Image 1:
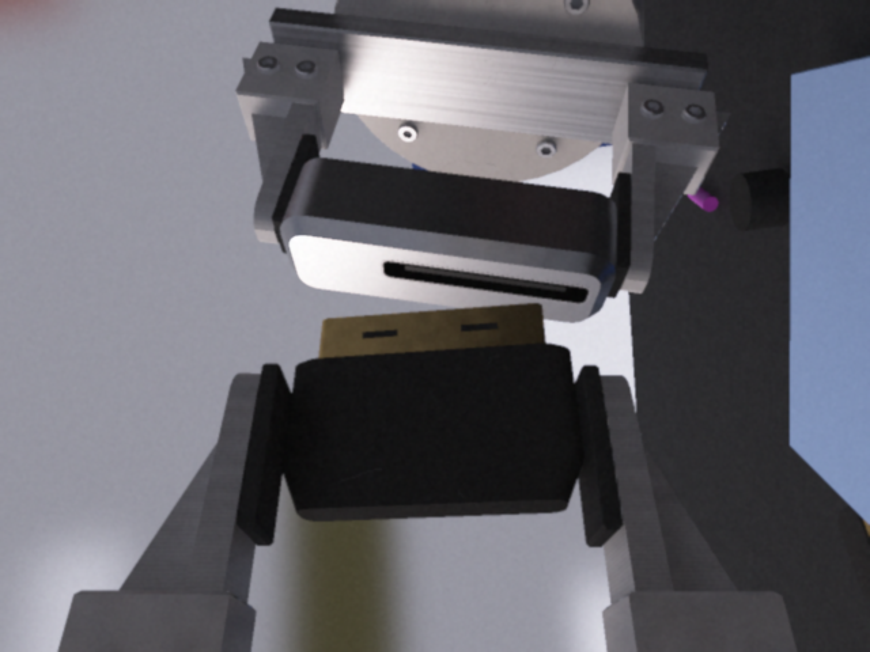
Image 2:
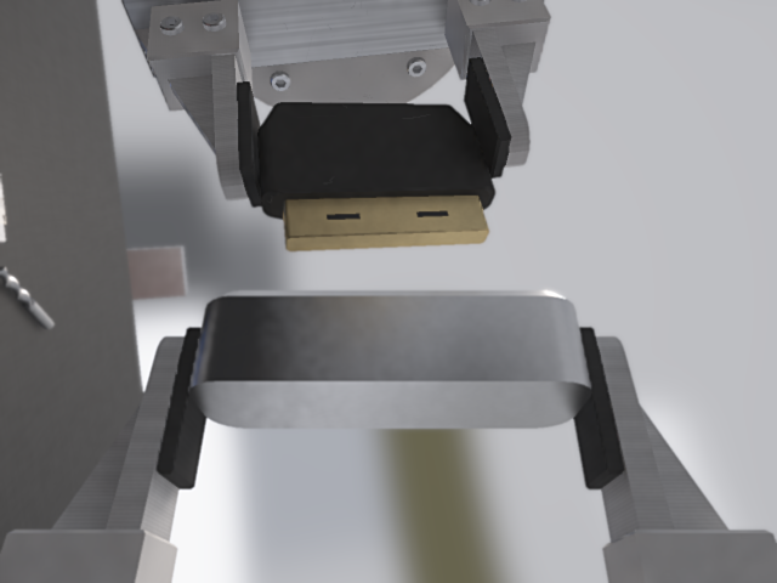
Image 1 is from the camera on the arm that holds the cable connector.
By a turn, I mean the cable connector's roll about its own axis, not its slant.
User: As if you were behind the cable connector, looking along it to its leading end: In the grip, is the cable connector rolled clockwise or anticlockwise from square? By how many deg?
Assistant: anticlockwise, 8 degrees
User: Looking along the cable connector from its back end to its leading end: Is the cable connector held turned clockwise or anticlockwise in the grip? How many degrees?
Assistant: anticlockwise, 8 degrees
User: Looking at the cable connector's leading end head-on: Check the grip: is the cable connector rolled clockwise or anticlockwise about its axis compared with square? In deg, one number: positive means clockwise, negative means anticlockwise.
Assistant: 8
